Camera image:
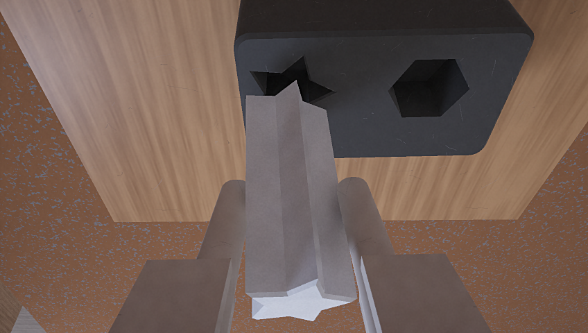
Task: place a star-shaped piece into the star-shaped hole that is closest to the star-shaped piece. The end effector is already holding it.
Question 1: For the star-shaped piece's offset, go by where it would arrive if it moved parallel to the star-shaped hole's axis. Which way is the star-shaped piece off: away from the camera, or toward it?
away
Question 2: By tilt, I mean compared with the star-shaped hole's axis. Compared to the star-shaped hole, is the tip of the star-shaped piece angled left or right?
Left.
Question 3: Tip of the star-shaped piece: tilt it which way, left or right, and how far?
3.0° to the right
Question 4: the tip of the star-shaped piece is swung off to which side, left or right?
left
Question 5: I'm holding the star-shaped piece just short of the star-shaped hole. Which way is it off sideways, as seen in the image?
Left.
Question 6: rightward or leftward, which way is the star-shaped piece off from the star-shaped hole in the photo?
leftward
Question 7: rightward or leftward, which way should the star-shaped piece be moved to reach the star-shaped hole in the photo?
rightward
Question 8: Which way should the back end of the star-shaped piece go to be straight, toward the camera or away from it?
Toward the camera, by 4.2°.
